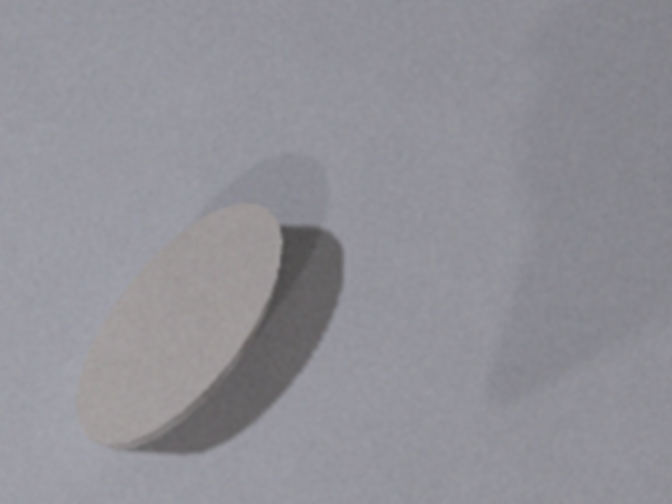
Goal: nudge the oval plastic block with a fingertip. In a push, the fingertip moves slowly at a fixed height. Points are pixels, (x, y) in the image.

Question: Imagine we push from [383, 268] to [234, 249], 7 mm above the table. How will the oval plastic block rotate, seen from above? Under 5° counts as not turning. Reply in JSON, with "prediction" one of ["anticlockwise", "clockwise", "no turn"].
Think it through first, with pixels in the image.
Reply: In the image, it goes mostly left.
The center of mass is at [182, 327].
The push's line passes above the center of mass.
Pushing left, above the center of mass, turns it counterclockwise.
Answer: {"prediction": "anticlockwise"}
